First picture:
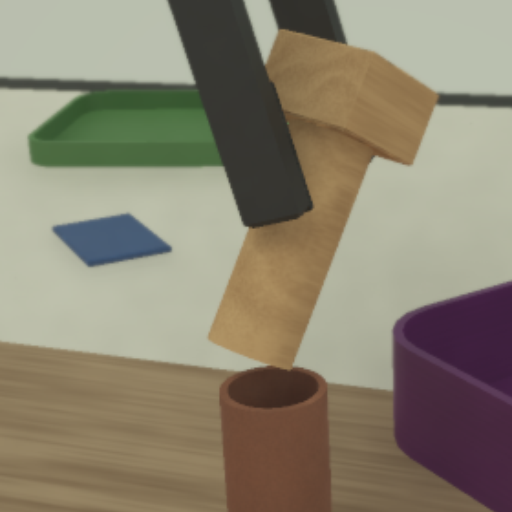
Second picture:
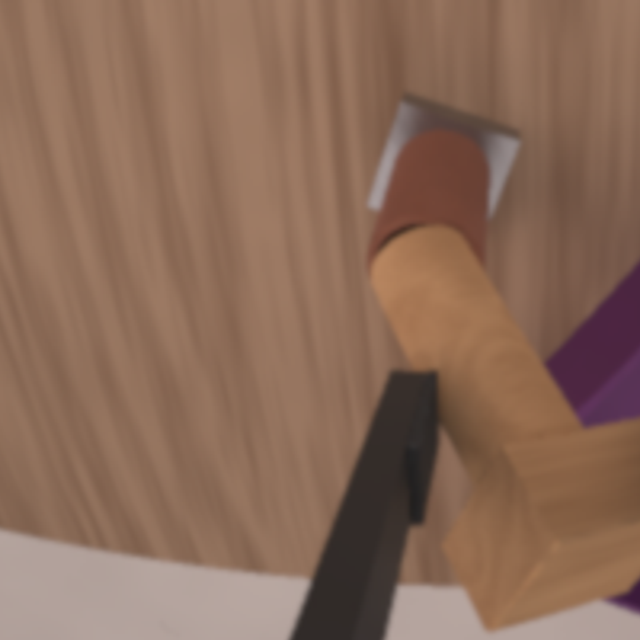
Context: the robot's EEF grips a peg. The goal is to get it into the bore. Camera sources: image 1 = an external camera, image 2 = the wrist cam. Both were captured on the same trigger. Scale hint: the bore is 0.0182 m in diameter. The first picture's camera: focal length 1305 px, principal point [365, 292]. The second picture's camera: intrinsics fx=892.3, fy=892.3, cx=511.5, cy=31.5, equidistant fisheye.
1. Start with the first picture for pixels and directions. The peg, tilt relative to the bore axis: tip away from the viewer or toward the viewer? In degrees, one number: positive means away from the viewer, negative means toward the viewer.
-18.9

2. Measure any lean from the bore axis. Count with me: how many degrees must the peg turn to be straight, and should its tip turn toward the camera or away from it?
18.9 degrees, away from the camera.

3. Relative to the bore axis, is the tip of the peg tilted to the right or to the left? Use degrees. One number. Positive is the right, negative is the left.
-24.1

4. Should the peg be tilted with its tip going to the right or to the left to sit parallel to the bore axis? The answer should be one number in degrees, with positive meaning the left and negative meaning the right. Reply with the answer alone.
-24.1

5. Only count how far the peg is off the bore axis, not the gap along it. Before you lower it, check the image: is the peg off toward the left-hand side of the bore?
Yes

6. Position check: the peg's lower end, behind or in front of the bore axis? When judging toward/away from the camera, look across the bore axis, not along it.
Behind

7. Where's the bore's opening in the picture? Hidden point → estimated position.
[273, 387]

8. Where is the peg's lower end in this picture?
[249, 353]

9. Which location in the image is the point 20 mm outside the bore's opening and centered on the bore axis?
[268, 294]

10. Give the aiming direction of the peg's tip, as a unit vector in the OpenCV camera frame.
[-0.36, 0.93, 0.01]

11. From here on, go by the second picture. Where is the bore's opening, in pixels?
[425, 267]

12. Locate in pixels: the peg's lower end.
[419, 264]

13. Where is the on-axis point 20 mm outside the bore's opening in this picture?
[413, 332]

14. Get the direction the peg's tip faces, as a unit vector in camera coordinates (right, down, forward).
[-0.43, -0.49, 0.76]

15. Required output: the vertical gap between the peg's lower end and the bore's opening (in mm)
6.8 mm

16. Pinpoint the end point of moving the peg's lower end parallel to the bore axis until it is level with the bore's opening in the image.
[423, 244]

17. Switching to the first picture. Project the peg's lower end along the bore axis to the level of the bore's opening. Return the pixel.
[251, 385]

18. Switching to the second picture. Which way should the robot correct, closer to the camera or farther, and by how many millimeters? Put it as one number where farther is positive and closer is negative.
+4.7 mm

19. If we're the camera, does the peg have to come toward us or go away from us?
away from us
